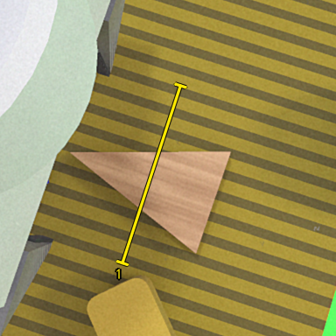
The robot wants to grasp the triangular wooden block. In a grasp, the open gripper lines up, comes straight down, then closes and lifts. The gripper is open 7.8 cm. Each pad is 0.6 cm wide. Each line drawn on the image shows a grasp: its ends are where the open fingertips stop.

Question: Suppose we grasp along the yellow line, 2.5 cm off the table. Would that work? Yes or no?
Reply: No
